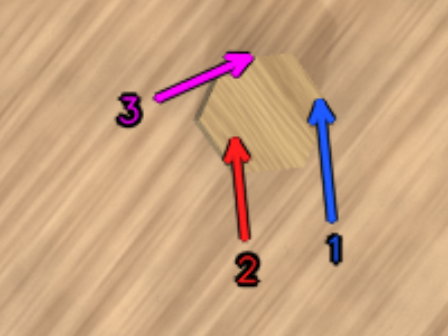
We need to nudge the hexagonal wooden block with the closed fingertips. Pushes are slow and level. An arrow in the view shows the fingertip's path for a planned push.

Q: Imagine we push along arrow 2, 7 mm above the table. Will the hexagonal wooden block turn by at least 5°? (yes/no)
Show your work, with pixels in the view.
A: The push goes from [244, 237] to [235, 141].
In the view, it goes mostly up.
The center of mass is at [260, 113].
The push's line passes left of the center of mass.
Pushing up, left of the center of mass, turns it clockwise.
Answer: yes
